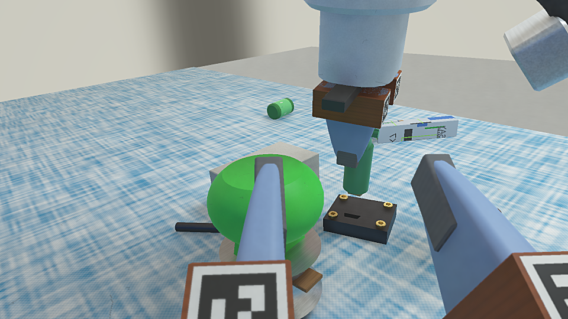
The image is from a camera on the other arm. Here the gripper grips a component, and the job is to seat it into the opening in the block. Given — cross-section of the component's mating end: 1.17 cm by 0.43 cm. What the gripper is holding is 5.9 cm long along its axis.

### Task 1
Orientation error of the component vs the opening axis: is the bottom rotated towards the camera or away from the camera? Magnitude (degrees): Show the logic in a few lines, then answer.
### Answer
If it were straight, the component would be seen about 60° from end-on
It's seen about 53° from end-on
Its top leans 60 - 53 = 7° towards the camera, so its bottom points away from the camera
Answer: away, 7°

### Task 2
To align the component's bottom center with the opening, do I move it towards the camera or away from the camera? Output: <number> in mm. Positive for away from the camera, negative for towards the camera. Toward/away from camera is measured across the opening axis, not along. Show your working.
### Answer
Bottom at (354, 193), opening at (351, 216)
Gap along the axis ≈ 15.8 mm
Pushed straight in, it lands at (354, 212)
Its miss has a component of 3.7 px away from the camera
Scale that way ≈ 0.77 px/mm
Offset = 3.7 / 0.77 = 4.8 mm
Answer: -4.8

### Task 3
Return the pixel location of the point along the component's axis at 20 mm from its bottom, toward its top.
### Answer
(357, 169)

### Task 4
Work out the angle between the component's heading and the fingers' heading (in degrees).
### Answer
0°

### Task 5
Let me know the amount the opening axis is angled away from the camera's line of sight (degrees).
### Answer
57°

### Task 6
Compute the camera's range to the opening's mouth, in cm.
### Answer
26.3 cm

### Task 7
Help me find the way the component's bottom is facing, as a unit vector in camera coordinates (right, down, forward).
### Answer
[0.02, 0.85, 0.53]

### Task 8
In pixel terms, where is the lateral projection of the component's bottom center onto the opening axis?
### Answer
(352, 196)
